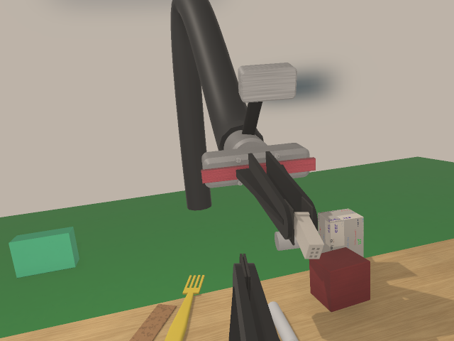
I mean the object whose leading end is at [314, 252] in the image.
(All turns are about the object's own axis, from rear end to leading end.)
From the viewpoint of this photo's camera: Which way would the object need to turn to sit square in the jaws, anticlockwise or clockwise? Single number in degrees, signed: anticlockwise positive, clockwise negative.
8
